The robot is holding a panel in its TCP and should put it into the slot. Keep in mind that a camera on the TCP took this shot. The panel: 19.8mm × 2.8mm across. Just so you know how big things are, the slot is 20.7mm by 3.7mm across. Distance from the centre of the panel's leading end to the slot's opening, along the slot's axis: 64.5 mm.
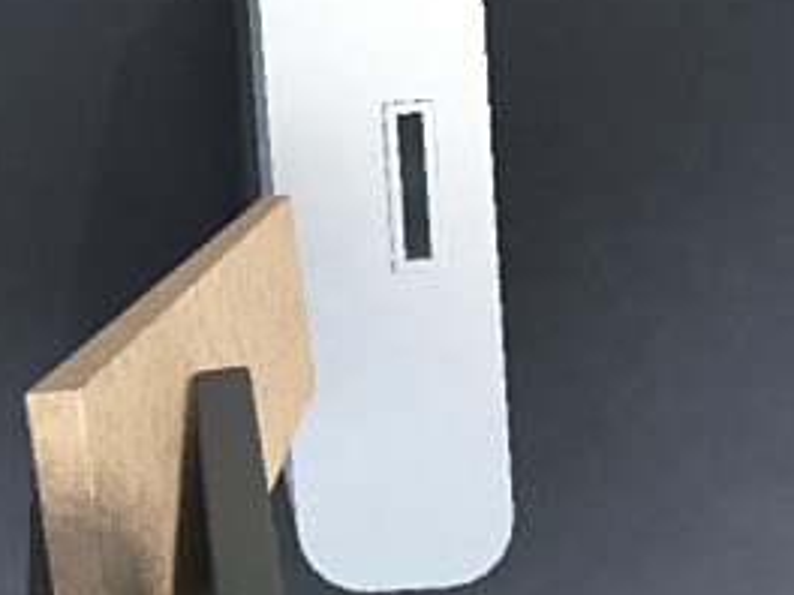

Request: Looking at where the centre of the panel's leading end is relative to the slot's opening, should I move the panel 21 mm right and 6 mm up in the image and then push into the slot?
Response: No. Swing the panel's tail end 10 deg right, pivoting on its tip. Roll it 4 deg clockwise, as seen from its tail end. Then make that move, and slide it straight in.
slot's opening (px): (414, 186)
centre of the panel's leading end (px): (290, 292)
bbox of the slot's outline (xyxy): [396, 112, 432, 259]
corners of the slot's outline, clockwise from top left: (396, 114), (422, 112), (432, 258), (406, 259)
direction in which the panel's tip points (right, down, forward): [0.22, -0.10, 0.97]
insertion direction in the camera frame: [0.04, -0.07, 1.00]
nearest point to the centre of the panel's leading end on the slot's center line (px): (505, 239)
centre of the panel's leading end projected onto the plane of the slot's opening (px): (261, 224)
